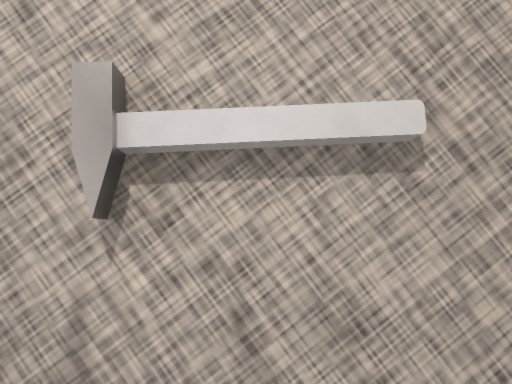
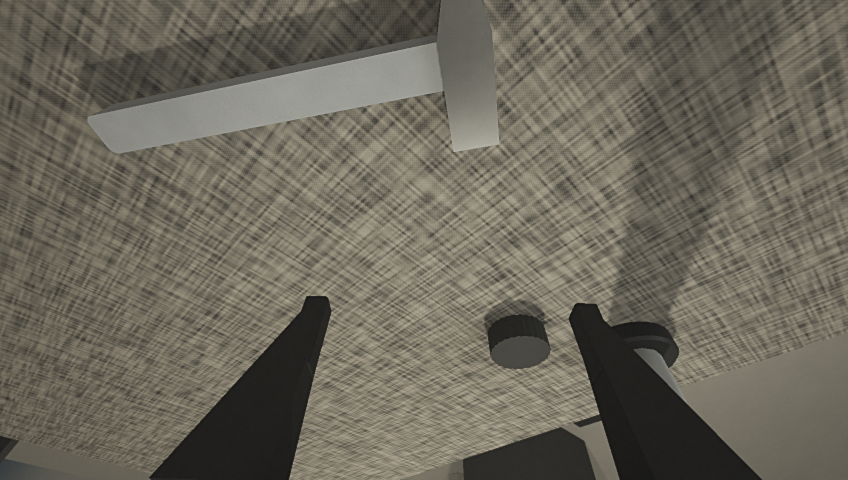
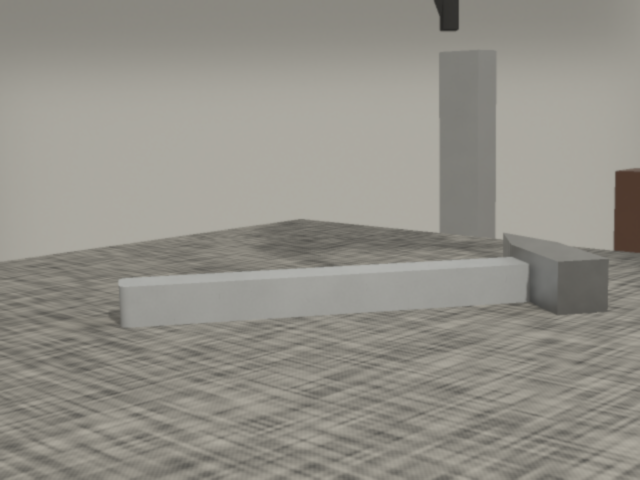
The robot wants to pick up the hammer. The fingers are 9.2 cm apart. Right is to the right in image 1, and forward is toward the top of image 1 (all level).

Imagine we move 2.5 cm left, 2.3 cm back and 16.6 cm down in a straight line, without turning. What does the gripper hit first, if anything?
The table
